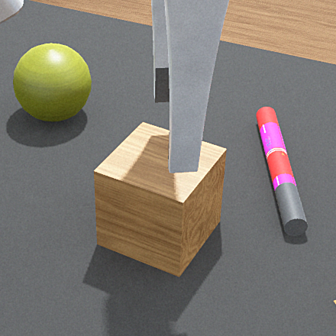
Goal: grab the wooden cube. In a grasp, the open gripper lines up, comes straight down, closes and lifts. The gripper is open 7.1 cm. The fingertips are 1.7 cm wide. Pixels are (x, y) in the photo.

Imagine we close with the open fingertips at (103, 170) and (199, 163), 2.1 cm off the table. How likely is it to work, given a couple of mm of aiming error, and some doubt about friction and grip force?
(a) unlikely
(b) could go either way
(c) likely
a
